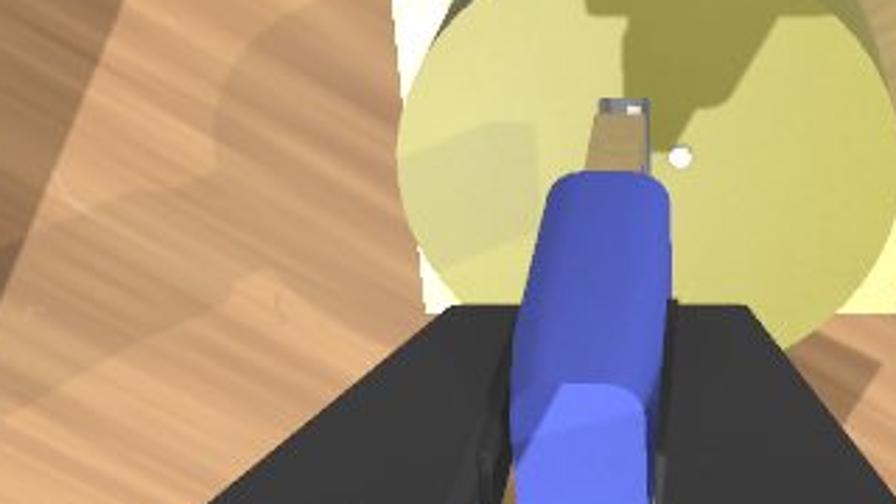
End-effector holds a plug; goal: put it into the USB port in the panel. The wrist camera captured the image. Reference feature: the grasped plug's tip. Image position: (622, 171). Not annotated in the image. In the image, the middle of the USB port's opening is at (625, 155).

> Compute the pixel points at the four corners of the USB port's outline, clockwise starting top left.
(597, 97), (649, 97), (651, 210), (602, 210)
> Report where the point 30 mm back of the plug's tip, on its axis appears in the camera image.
(588, 411)
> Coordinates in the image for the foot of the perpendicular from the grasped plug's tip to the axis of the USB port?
(619, 197)
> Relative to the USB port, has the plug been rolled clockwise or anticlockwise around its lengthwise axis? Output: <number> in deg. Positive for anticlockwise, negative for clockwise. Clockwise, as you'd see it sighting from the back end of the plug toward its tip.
0
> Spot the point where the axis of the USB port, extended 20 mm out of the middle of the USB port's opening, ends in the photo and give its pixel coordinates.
(607, 284)
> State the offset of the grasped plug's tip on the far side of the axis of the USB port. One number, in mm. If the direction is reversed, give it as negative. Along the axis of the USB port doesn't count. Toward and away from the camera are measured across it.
-3
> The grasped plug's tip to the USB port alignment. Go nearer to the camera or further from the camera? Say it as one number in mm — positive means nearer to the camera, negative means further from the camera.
-3
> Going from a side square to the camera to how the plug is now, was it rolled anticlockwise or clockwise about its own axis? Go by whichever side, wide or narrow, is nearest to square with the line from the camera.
Anticlockwise
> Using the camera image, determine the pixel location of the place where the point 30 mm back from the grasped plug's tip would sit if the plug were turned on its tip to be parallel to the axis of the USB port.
(588, 411)
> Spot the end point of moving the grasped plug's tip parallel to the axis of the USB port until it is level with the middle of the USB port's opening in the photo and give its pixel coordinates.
(628, 131)
